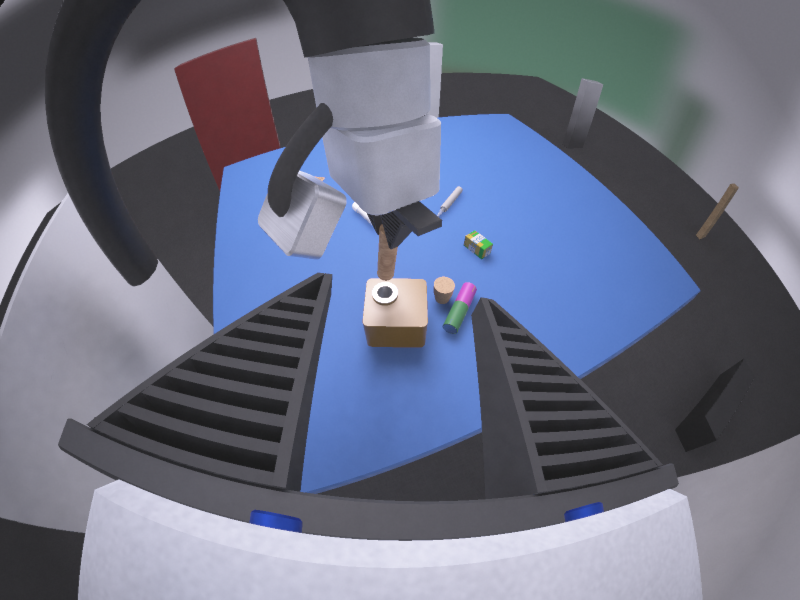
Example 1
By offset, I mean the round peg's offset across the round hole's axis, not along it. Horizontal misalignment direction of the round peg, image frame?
right
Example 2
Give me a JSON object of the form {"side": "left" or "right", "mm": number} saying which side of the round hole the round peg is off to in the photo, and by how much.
{"side": "right", "mm": 1.9}
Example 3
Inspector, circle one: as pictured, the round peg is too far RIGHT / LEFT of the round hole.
Right
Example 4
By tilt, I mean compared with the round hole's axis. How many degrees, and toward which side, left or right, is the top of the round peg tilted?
5 degrees, right
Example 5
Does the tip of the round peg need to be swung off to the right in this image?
Yes.
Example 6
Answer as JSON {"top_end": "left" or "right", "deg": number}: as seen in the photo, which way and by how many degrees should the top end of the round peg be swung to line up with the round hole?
{"top_end": "left", "deg": 5}
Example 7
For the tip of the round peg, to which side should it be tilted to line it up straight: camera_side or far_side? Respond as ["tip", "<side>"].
["tip", "camera_side"]
